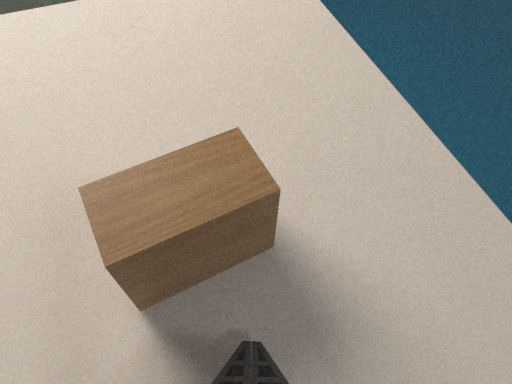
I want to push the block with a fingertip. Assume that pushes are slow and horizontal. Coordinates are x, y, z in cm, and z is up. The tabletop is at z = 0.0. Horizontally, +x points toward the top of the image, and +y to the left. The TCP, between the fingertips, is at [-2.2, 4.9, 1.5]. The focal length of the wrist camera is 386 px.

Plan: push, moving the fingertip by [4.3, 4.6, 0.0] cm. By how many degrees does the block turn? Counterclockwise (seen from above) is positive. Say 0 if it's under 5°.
-27
